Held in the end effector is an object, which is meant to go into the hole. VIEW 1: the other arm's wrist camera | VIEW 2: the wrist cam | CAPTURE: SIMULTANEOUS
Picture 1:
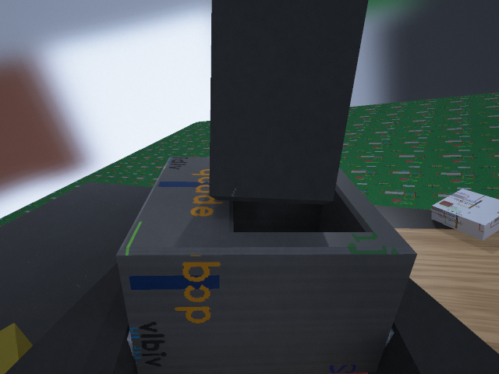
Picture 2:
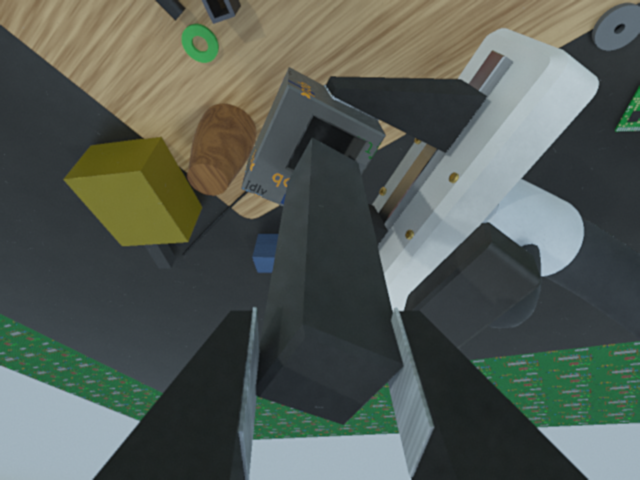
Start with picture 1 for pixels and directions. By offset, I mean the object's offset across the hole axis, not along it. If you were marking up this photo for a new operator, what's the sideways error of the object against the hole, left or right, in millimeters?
Left, 4.8 mm
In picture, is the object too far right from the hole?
No
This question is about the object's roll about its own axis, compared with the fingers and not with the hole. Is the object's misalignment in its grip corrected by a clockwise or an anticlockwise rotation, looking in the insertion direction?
Anticlockwise
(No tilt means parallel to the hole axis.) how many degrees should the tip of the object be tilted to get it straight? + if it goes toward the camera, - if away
-4.3°
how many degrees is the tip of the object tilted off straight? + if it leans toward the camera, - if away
+4.3°
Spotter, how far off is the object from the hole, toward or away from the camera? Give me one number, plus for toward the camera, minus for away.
+1.7 mm
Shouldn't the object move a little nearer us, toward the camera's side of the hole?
No
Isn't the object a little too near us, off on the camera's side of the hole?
Yes
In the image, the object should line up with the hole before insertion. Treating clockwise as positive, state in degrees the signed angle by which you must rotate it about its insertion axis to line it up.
-1.8°
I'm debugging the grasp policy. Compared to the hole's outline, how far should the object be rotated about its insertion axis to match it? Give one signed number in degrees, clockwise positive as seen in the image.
-1.8°
